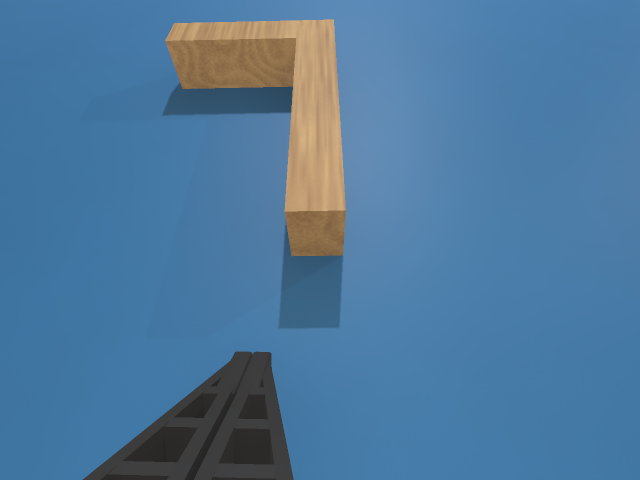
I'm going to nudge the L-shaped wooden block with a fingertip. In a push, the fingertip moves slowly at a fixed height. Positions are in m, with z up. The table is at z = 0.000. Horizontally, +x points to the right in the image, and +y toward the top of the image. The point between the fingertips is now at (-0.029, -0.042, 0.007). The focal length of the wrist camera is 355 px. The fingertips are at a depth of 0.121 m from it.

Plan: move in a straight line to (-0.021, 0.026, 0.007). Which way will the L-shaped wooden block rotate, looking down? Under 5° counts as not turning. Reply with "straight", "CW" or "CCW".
straight
